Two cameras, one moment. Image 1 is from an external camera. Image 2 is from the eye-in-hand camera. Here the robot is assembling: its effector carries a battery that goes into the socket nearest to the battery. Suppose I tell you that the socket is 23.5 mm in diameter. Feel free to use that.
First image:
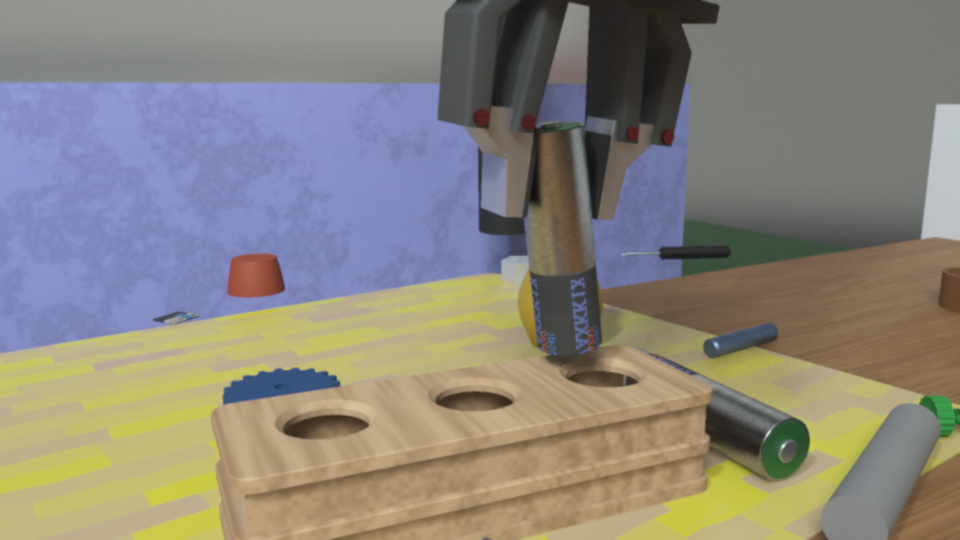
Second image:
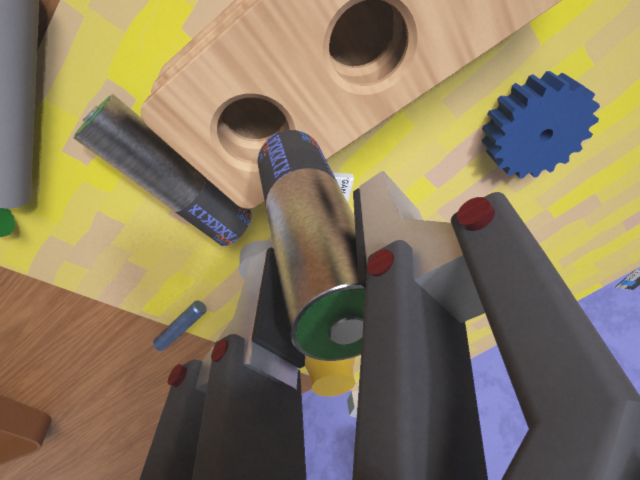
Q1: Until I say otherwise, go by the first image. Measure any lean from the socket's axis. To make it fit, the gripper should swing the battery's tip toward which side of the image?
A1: Left
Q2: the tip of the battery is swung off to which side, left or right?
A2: right
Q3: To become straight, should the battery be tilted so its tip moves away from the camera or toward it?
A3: It should be tilted so its tip moves toward the camera.
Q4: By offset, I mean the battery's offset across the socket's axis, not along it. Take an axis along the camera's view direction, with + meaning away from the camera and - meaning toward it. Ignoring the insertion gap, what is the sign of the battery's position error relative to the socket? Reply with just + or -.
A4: +
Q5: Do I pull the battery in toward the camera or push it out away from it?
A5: Pull it in toward the camera, 6.7 mm.
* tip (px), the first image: (569, 343)
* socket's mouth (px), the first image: (602, 371)
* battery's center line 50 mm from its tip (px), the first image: (555, 192)
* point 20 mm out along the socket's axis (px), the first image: (604, 310)
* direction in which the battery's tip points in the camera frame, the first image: [0.12, 0.95, 0.28]
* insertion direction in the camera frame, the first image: [0.01, 0.98, 0.21]
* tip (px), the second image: (290, 160)
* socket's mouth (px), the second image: (253, 135)
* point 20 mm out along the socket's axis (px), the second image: (253, 168)
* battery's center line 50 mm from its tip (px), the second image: (323, 258)
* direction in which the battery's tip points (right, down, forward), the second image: [-0.21, -0.59, 0.78]
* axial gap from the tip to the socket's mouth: 6.9 mm
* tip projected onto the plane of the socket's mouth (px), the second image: (288, 150)
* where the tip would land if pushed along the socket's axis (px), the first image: (569, 363)
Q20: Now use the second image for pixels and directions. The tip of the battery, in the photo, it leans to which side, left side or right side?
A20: left
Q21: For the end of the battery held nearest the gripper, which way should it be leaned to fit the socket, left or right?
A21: left
